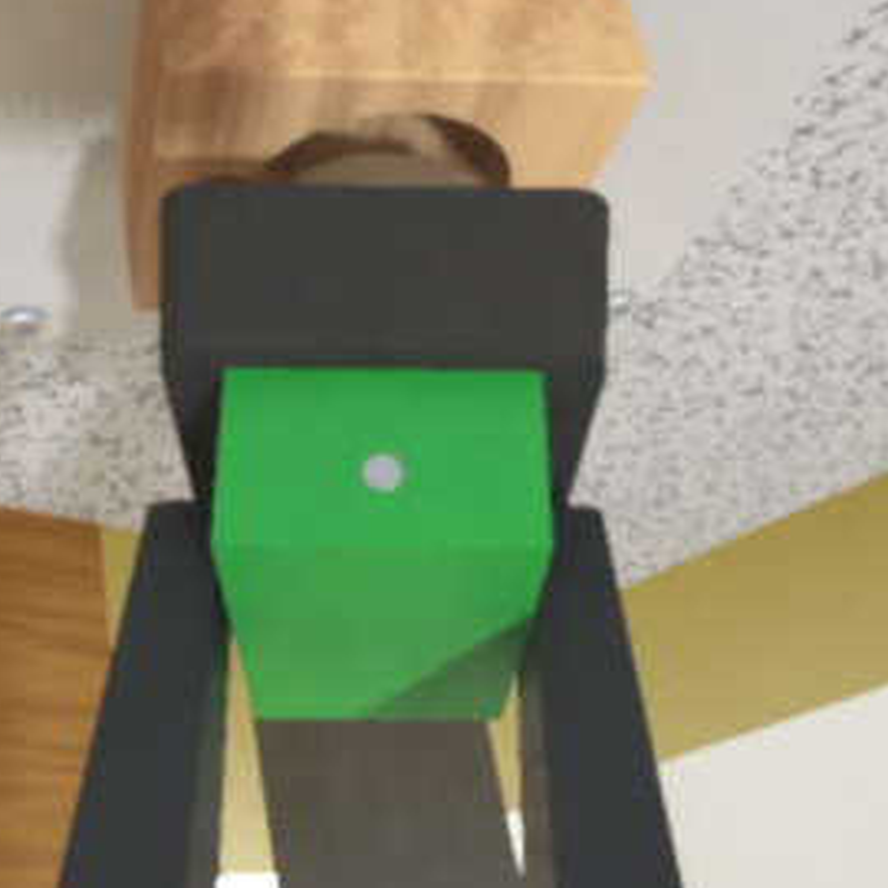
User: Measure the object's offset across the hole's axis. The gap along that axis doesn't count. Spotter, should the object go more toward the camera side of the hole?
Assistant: No
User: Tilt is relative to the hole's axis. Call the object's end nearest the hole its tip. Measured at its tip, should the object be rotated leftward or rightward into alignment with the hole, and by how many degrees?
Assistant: Leftward, 10°
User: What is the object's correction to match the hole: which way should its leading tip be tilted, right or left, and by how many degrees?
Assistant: Left, 10 degrees
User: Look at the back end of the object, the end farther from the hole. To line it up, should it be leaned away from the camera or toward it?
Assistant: Away
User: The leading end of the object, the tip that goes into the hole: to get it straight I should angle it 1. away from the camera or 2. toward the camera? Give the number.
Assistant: 2
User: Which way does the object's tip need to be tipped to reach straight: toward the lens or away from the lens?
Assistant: Toward the lens, by 4°.
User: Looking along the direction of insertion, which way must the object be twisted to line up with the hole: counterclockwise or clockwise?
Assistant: clockwise
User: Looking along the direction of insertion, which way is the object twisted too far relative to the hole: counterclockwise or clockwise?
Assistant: counterclockwise
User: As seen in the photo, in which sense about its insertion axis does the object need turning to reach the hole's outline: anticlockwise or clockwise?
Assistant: clockwise
